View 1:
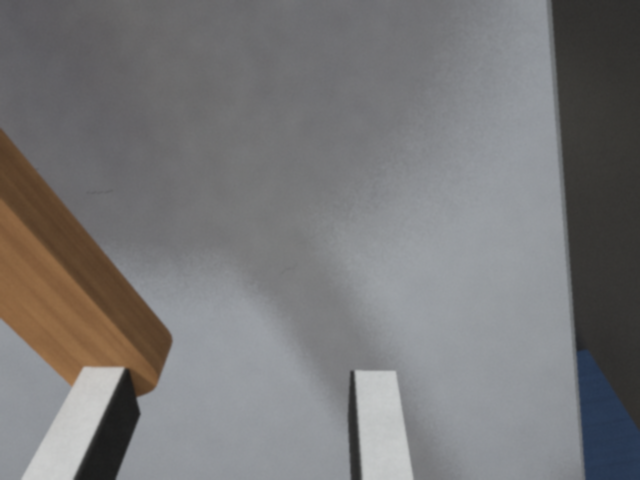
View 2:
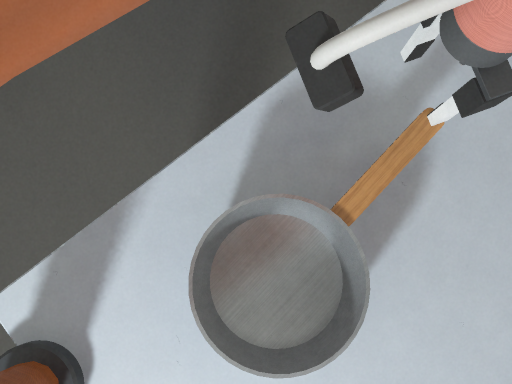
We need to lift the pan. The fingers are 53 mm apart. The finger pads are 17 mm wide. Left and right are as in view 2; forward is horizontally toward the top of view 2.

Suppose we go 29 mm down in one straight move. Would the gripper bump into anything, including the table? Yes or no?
Yes
